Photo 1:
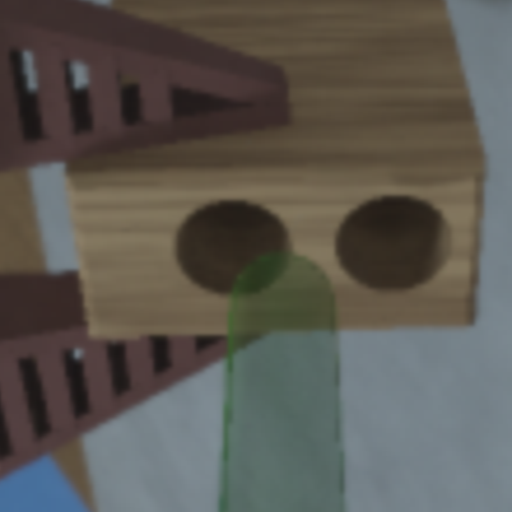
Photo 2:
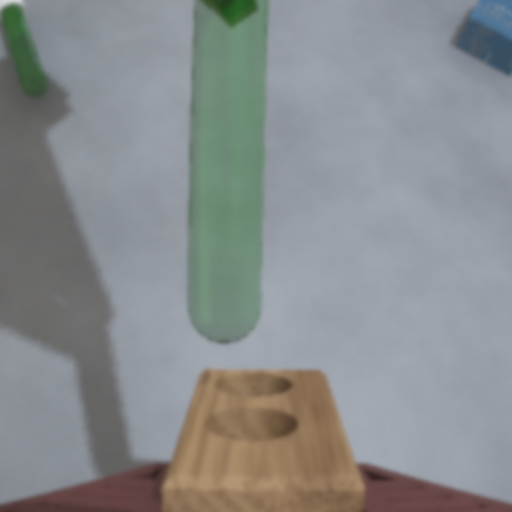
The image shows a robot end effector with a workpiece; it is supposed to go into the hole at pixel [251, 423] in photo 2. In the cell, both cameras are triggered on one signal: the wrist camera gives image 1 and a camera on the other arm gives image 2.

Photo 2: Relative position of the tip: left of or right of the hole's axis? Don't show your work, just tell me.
Left

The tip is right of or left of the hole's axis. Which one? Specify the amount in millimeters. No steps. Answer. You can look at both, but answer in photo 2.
Left, 4 mm
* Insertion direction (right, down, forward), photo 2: [-0.01, 0.99, 0.13]
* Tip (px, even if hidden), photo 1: [282, 273]
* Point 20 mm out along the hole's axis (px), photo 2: [252, 288]

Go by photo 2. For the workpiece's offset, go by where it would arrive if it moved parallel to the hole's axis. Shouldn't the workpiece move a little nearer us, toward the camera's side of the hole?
Yes

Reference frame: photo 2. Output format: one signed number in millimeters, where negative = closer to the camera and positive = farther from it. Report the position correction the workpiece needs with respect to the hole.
-6
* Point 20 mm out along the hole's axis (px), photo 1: [227, 362]
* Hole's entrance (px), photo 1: [233, 249]
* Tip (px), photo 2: [224, 342]
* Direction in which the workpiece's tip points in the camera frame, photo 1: [0.00, -0.61, 0.79]
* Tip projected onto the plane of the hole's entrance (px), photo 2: [224, 408]
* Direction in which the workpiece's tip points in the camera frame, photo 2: [-0.02, 0.99, 0.13]
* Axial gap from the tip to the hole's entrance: 11 mm
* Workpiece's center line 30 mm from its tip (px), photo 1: [282, 480]
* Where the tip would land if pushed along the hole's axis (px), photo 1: [283, 216]

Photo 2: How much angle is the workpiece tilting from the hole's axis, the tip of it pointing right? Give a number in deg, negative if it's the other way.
-1

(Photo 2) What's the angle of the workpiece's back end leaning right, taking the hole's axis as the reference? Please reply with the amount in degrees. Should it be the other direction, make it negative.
1
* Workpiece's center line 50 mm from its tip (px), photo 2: [231, 11]

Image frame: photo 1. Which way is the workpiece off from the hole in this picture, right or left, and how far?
Right, 6 mm
